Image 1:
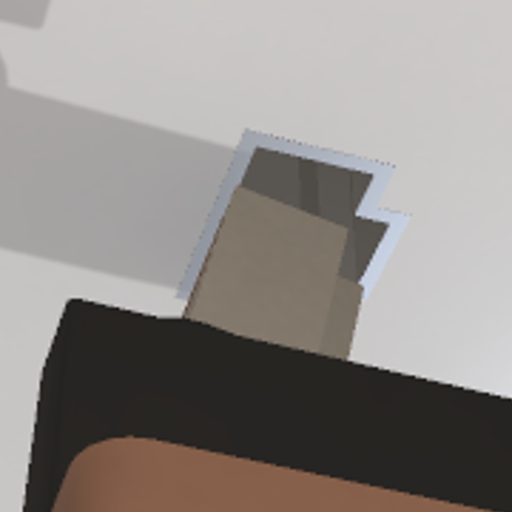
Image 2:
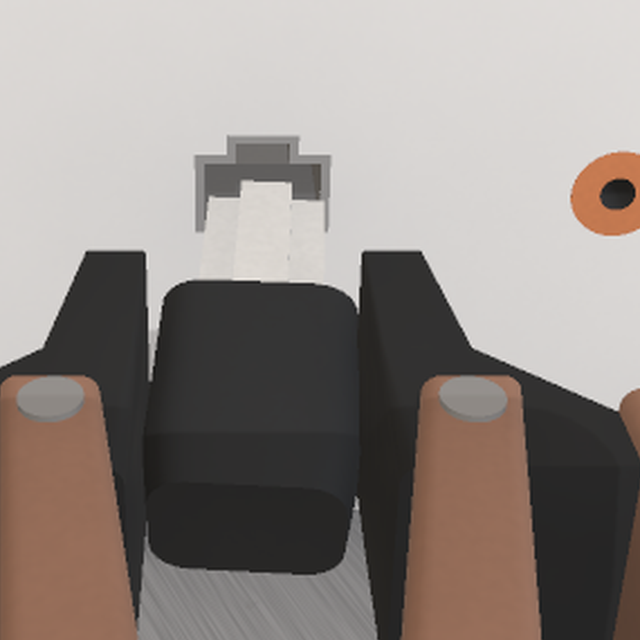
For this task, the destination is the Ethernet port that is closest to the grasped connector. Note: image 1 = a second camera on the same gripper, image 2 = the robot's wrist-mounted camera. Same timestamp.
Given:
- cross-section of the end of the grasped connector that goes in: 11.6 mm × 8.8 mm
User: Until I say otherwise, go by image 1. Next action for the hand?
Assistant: Tilt the grasped connector's tail end 11.0 degrees right and 8.1 degrees away from the camera, pivoting on its tip. Shift the grasped connector 1.3 mm right. Then push it straight in.
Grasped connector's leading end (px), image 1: x=259, y=280
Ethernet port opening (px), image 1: x=281, y=234
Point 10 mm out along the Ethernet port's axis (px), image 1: x=285, y=361
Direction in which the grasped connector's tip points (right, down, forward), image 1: [0.16, -0.60, 0.78]
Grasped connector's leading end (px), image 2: x=266, y=222
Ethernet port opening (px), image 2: x=262, y=194
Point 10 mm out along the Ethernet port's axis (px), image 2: x=264, y=239
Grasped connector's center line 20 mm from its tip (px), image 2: x=256, y=366
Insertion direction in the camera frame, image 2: [0.00, -0.43, 0.90]
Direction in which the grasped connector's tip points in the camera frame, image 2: [0.07, -0.62, 0.78]
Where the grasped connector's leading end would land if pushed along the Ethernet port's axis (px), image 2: x=265, y=205
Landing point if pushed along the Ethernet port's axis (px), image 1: x=259, y=233
